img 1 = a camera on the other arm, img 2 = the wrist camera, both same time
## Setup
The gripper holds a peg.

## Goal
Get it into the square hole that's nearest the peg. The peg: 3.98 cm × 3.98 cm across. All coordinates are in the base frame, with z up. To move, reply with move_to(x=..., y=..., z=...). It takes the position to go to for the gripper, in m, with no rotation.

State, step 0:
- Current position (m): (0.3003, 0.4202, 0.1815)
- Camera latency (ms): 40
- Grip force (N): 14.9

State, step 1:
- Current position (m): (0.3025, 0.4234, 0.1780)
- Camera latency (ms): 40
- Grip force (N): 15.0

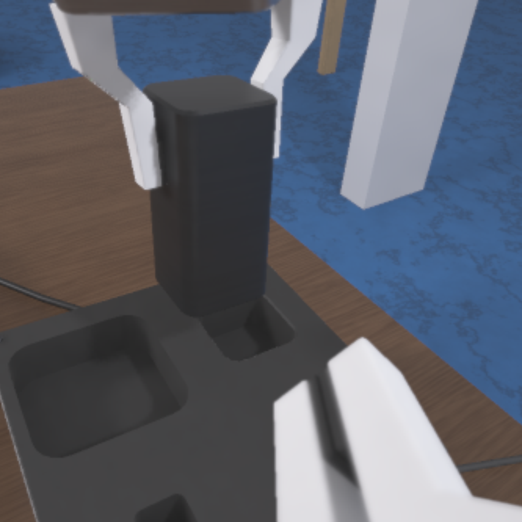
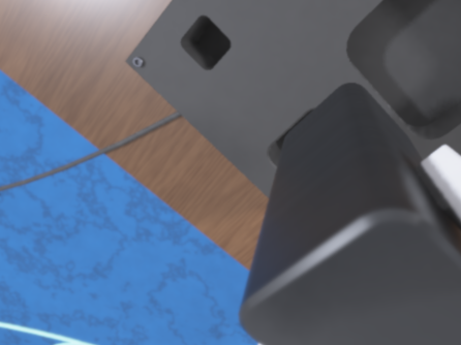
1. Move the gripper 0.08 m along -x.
move_to(x=0.2225, y=0.4234, z=0.1780)

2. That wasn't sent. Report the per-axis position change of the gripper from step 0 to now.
(0.0022, 0.0032, -0.0035)
